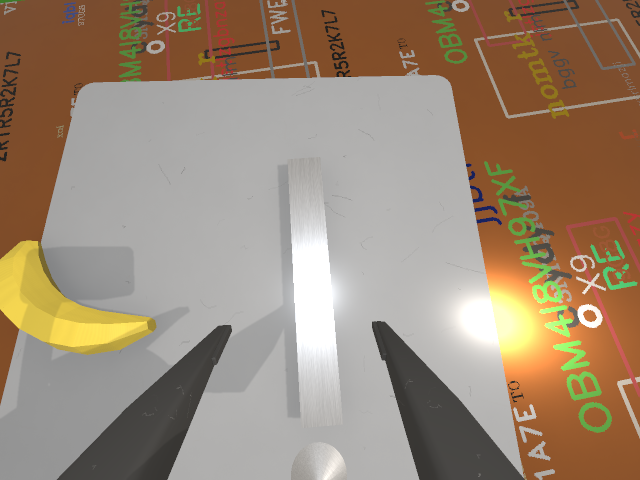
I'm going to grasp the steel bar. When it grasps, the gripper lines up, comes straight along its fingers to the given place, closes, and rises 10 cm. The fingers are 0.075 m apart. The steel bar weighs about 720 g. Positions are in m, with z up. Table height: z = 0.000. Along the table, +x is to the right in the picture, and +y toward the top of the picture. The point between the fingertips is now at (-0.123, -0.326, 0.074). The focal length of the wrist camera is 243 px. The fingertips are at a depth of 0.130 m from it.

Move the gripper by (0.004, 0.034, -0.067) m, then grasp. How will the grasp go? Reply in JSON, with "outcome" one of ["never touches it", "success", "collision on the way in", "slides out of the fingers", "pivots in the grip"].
{"outcome": "success"}

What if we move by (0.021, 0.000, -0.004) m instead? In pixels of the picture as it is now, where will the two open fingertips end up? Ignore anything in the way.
(273, 326) and (409, 323)

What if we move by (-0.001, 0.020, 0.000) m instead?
(233, 290) and (369, 286)
